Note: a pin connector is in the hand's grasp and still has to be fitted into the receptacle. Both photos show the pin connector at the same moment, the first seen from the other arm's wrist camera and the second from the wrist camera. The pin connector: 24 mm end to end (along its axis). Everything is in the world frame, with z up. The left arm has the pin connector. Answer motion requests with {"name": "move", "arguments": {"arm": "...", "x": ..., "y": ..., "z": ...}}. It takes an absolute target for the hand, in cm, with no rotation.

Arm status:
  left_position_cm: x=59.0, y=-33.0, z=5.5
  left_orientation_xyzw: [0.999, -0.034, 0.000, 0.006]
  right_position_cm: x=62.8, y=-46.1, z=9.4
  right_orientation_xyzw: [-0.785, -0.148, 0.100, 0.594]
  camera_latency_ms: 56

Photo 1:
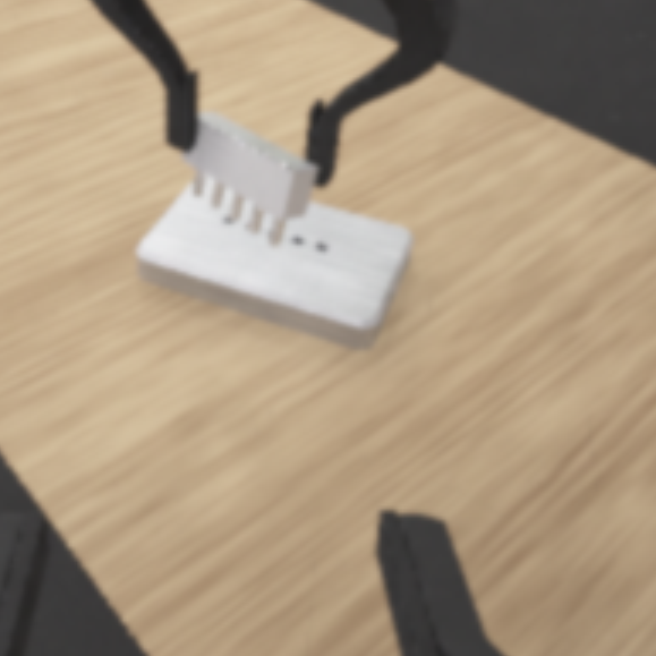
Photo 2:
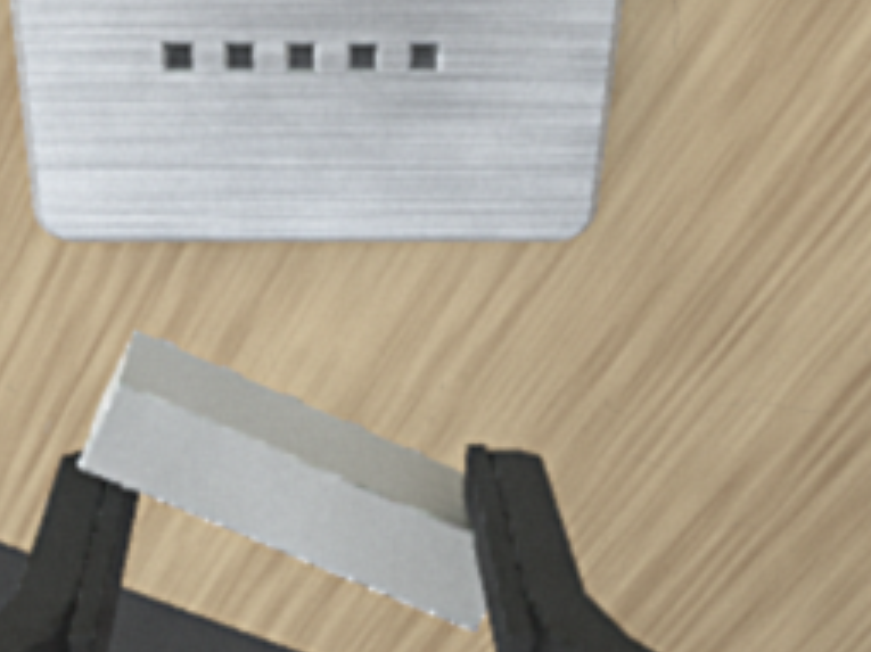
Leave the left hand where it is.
{"name": "move", "arguments": {"arm": "left", "x": 59.0, "y": -33.0, "z": 5.5}}

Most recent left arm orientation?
[0.999, -0.034, 0.000, 0.006]
